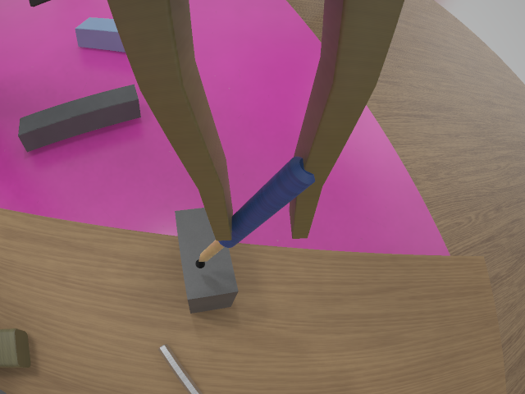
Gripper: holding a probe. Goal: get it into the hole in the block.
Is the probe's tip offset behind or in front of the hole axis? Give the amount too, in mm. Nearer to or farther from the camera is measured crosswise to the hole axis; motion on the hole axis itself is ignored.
2.4 mm in front

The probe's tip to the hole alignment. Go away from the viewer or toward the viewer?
away

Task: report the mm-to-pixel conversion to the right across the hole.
1.8

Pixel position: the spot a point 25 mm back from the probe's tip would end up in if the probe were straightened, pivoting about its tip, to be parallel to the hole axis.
(199, 242)

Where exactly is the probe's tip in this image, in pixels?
(199, 261)

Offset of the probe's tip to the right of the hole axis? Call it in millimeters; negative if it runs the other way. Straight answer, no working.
-0.4

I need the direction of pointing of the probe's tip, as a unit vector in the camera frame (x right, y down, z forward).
[-0.53, 0.47, 0.71]

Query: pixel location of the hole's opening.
(200, 263)

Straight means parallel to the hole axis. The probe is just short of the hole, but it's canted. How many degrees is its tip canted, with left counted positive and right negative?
+20°

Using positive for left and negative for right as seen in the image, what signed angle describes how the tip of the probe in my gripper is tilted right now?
20°

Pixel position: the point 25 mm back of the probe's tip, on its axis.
(218, 244)

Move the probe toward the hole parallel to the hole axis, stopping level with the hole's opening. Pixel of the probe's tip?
(199, 267)
